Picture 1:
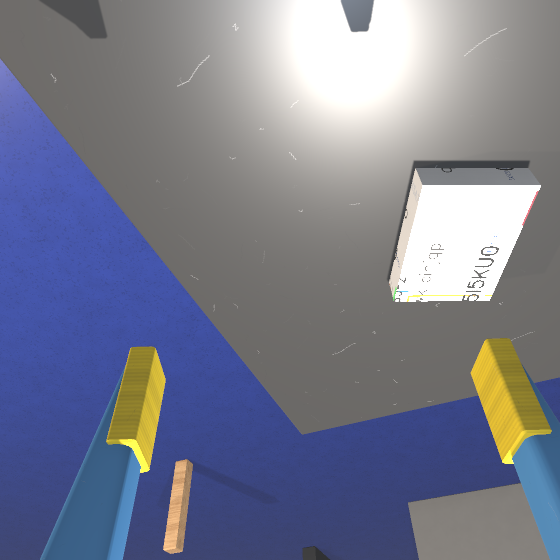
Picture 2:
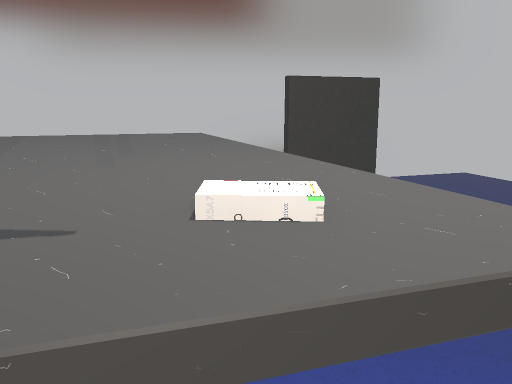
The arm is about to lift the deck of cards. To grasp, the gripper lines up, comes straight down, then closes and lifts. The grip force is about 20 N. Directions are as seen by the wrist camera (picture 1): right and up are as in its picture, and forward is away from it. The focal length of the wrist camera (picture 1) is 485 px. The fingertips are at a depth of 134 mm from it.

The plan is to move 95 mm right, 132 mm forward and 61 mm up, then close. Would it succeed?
Yes.

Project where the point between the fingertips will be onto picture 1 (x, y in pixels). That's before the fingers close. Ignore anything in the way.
(472, 207)
